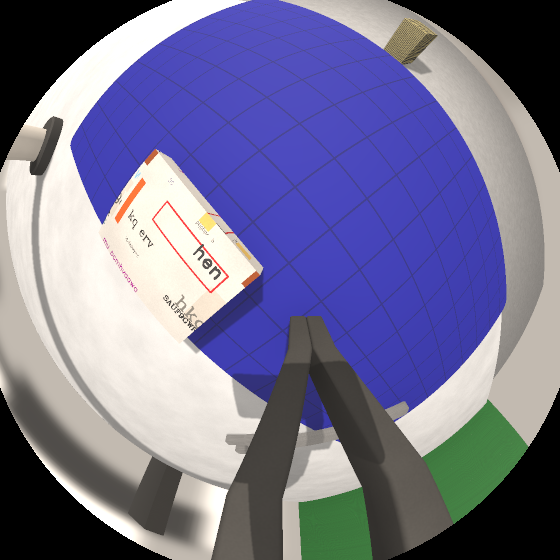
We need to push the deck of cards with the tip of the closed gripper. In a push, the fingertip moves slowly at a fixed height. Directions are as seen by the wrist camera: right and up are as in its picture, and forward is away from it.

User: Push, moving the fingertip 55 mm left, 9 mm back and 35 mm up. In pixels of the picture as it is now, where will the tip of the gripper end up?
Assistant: (207, 269)

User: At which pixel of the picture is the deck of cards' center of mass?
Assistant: (166, 246)

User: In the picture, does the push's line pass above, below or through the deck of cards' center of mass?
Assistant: Through it

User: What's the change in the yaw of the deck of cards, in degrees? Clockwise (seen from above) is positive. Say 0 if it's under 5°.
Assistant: 0
